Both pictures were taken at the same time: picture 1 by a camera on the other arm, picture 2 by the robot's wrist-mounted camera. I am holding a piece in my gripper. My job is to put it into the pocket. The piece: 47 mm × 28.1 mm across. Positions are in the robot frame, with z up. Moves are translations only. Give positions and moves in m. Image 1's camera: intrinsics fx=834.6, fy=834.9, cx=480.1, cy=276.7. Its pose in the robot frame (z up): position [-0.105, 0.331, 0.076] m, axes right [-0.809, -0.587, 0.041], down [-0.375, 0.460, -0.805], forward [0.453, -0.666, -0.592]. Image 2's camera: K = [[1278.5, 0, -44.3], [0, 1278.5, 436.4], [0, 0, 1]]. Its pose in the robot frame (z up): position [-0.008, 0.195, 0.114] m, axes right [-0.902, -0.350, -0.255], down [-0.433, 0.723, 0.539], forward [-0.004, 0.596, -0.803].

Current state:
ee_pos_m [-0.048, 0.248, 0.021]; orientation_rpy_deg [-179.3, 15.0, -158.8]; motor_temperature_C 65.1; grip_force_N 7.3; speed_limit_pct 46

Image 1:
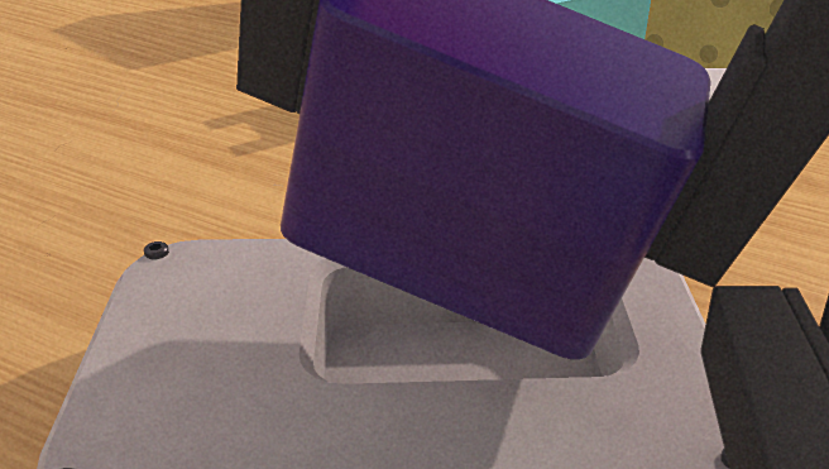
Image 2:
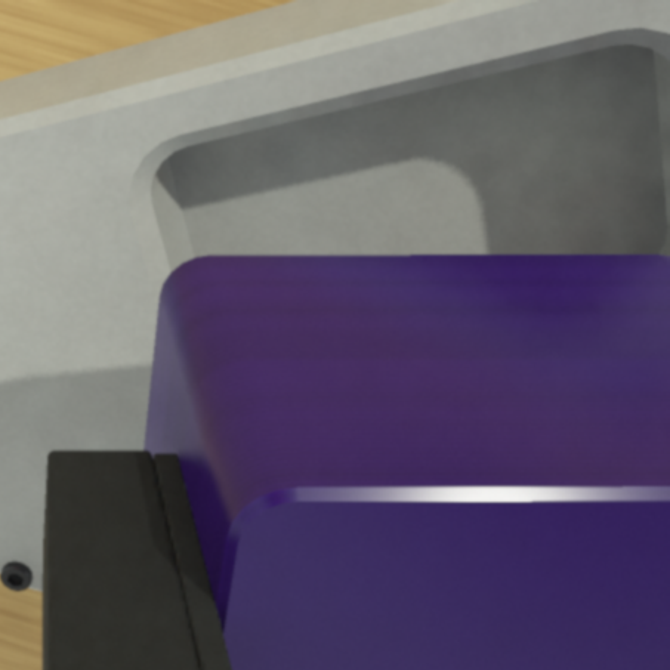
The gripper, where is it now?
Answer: [-0.048, 0.248, 0.021]
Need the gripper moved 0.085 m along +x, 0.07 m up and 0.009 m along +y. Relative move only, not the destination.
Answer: [0.085, 0.009, 0.070]
